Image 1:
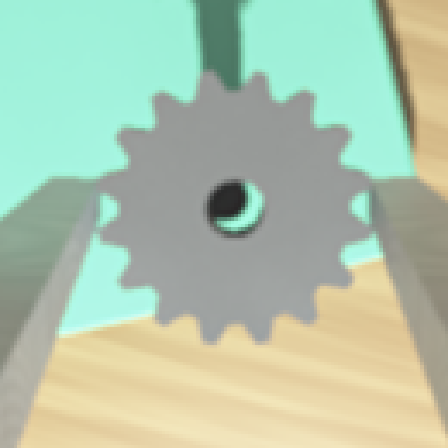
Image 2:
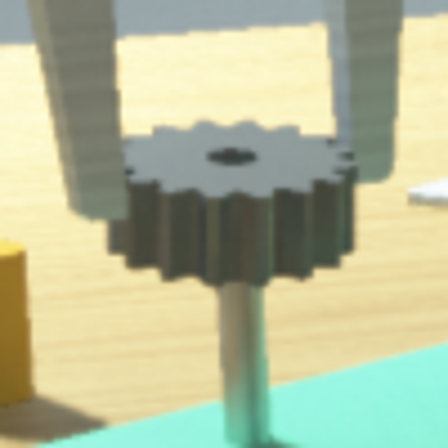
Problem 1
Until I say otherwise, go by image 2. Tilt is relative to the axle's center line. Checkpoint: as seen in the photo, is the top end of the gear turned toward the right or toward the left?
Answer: right
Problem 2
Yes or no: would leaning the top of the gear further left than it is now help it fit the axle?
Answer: yes
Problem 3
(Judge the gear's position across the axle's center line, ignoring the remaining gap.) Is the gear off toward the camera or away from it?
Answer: toward
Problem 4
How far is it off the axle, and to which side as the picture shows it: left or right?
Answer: 1 mm to the left
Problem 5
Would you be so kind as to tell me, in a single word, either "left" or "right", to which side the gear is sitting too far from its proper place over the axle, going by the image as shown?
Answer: left
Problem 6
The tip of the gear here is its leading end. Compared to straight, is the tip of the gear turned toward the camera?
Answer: No
